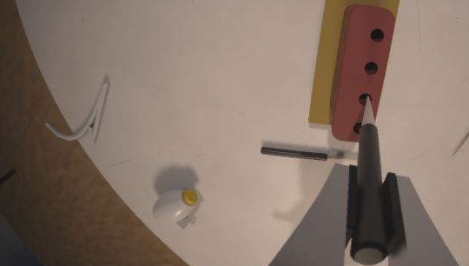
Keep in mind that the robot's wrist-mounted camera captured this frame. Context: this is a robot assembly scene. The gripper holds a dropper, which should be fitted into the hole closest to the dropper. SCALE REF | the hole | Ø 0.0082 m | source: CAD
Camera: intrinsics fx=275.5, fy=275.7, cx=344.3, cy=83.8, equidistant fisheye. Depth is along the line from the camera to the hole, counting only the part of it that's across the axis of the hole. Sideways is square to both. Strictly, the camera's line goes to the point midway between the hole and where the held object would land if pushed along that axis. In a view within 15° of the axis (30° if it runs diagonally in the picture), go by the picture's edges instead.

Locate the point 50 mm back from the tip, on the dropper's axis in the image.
(368, 127)
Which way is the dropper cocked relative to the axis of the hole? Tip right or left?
right
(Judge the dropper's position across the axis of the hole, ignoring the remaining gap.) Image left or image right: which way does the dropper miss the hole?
Image right
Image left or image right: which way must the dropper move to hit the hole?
Image left
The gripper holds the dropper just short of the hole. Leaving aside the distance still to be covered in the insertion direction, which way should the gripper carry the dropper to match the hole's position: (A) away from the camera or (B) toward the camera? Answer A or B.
A
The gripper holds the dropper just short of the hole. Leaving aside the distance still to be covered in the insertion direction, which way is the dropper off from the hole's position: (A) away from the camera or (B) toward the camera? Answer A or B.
B
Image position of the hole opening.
(365, 99)
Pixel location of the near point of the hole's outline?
(362, 93)
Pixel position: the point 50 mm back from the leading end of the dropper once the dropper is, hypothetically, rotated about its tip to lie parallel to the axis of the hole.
(385, 135)
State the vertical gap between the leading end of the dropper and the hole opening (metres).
0.0058 m
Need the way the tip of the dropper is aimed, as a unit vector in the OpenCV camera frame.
[0.08, -0.21, 0.97]
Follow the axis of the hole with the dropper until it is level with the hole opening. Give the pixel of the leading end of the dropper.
(366, 93)
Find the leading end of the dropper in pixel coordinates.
(368, 97)
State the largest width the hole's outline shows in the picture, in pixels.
13 px
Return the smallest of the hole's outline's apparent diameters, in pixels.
12 px
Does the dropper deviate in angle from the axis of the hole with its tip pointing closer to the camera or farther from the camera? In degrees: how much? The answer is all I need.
farther, 8°
